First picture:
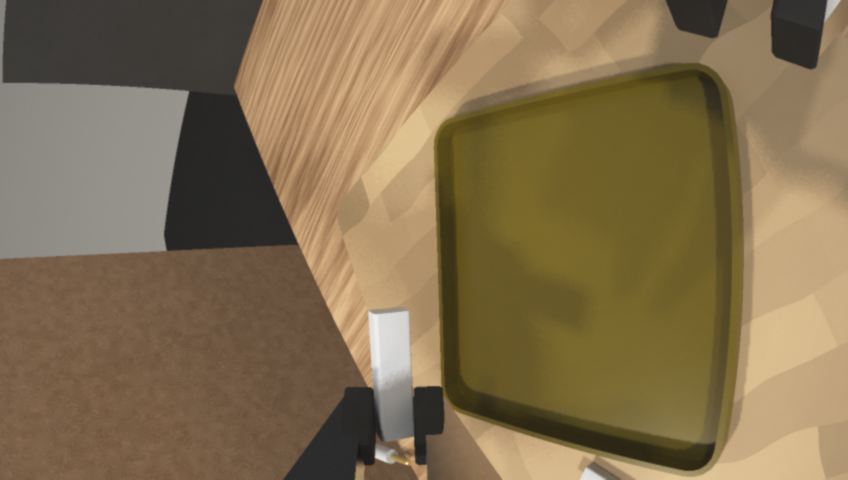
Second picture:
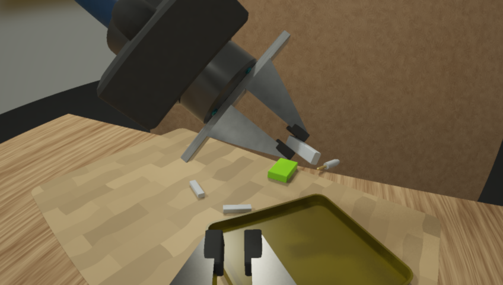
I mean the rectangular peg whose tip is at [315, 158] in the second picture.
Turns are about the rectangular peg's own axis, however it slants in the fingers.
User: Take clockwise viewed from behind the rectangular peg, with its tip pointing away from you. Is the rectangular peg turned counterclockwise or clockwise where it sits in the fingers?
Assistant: Clockwise

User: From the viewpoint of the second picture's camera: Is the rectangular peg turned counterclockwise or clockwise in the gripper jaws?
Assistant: Counterclockwise

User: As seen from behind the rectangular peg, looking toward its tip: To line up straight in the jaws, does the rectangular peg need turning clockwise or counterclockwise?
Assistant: Counterclockwise

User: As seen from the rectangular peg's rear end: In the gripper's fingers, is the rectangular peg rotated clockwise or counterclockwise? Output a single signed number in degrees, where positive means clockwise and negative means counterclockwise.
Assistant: +21
